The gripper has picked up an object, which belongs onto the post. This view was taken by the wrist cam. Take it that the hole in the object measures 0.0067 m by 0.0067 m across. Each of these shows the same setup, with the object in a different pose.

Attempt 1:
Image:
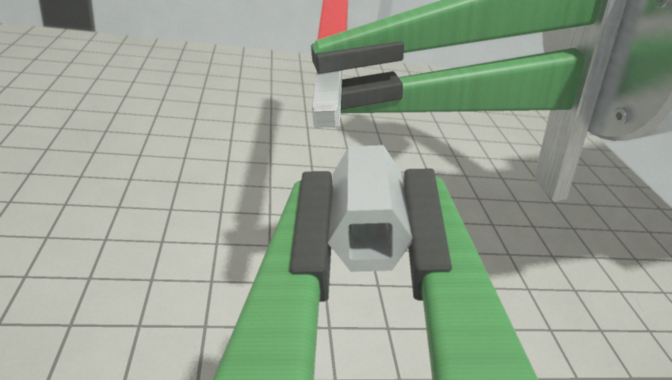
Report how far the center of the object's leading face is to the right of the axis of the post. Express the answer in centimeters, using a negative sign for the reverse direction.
+0.91
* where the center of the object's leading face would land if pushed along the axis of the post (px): (365, 102)
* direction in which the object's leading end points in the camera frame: [0.01, -0.47, 0.88]
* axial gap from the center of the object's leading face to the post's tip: 2.58 cm

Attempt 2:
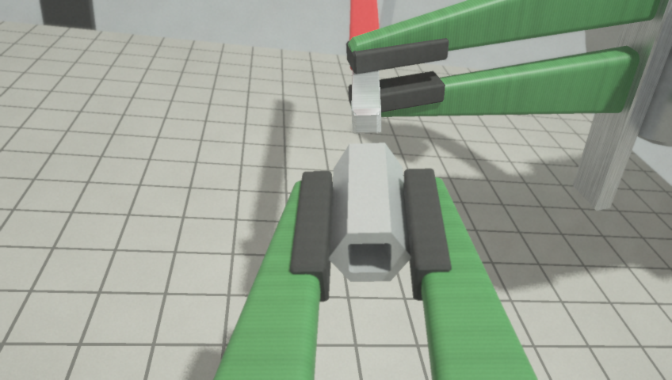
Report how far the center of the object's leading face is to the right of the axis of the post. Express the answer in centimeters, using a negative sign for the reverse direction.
0.00
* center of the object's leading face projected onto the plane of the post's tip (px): (366, 123)
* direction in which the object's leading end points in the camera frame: [0.02, -0.64, 0.77]
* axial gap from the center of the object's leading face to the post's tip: 1.50 cm

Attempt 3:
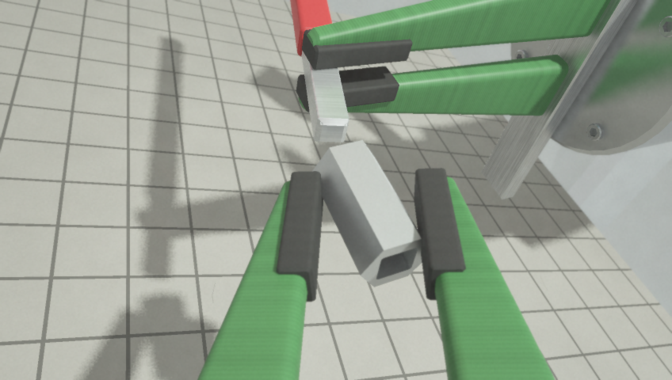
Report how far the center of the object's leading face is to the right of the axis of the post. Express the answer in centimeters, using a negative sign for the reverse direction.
+0.10
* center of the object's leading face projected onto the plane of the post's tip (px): (337, 138)
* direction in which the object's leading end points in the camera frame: [-0.38, -0.72, 0.58]
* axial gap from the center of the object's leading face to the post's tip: 0.72 cm
